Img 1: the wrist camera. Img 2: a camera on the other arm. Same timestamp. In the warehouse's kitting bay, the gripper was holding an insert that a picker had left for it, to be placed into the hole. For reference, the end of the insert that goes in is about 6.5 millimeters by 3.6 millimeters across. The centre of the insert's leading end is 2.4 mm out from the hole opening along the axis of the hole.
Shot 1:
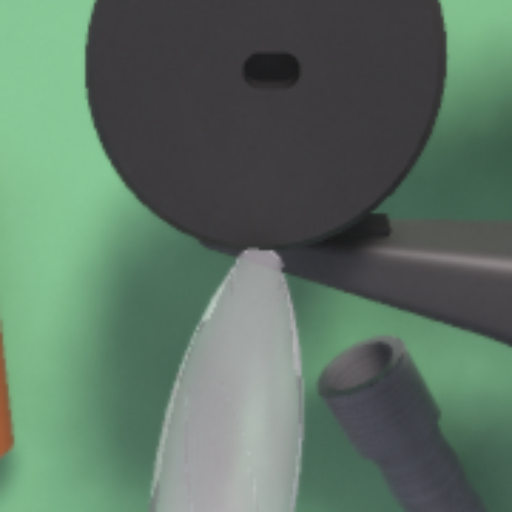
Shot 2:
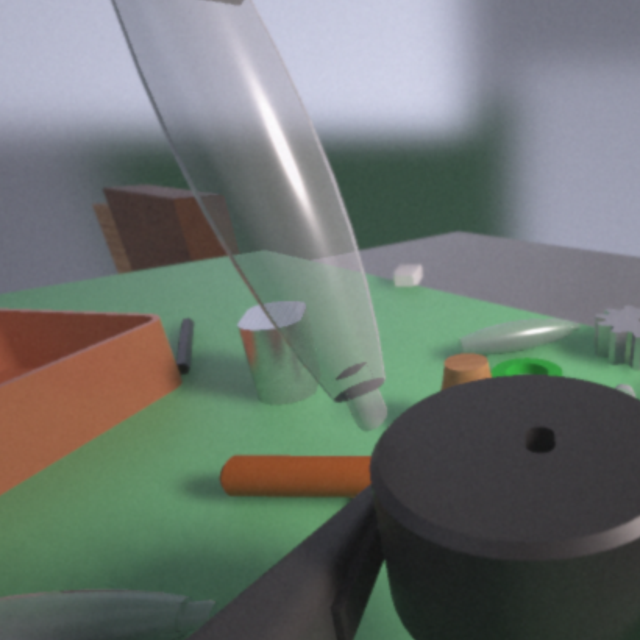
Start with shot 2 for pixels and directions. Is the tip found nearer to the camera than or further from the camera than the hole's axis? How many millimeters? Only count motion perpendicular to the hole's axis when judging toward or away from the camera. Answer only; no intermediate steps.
4.7 mm further
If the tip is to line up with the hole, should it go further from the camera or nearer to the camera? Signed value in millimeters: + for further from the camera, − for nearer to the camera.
-4.7
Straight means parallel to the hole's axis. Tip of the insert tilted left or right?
Right
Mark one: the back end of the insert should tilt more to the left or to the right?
right
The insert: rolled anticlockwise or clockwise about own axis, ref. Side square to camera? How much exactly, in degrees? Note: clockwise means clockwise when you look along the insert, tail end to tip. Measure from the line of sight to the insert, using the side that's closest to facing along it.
26° clockwise
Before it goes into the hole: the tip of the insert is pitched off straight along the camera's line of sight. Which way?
Toward the lens
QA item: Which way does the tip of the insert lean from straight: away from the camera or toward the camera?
The tip leans 8° toward the camera.
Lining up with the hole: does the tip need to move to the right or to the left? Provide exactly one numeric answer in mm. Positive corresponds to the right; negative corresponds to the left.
23.9
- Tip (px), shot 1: [260, 257]
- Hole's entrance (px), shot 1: [271, 71]
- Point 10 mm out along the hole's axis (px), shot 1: [272, 86]
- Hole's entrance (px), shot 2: [540, 439]
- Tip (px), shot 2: [374, 423]
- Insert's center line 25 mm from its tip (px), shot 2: [299, 255]
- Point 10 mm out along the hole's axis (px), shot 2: [540, 378]
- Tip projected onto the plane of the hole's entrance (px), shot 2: [377, 437]
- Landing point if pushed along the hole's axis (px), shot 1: [260, 251]
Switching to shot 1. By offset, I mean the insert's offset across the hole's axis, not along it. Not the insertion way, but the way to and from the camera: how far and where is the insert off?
24.3 mm too far from the camera
